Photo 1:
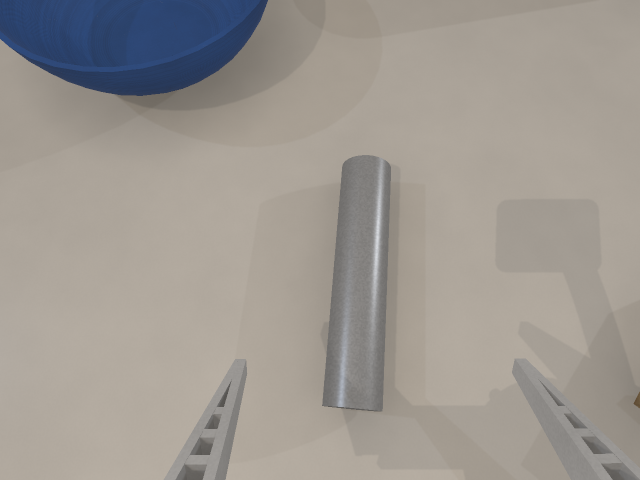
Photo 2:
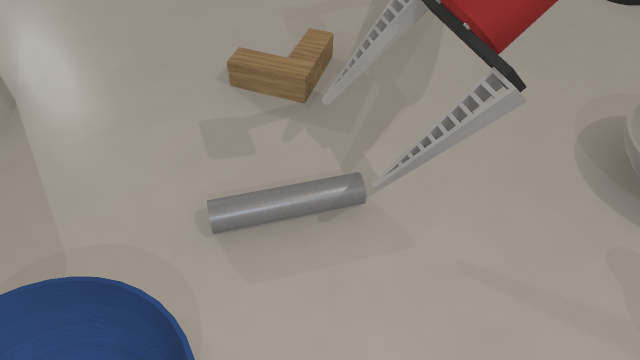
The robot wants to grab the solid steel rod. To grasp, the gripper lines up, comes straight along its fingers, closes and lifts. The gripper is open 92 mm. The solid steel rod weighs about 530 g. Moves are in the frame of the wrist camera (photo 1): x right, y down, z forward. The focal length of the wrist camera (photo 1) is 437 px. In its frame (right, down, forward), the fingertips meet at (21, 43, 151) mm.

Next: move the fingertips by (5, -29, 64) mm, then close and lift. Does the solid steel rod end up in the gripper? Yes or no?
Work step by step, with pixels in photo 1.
Open fingertips: (279, 269) and (466, 269)
Their height above the table: 15 mm
Way in: clear.
The fingers overlap it by 19 mm from their tips.
Width at the pads: 26 mm
Once gripped, the pads press on it about 5° from head-on.
Weight: about 530 g
Center of mass: (360, 276)
The pads can hold that.
Answer: Yes

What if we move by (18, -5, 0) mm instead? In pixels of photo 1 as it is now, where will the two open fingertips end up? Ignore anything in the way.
(297, 352) and (564, 351)

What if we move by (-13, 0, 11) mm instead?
(216, 357) and (464, 356)

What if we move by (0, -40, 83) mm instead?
(272, 247) and (444, 247)

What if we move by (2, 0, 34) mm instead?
(264, 342) and (481, 342)
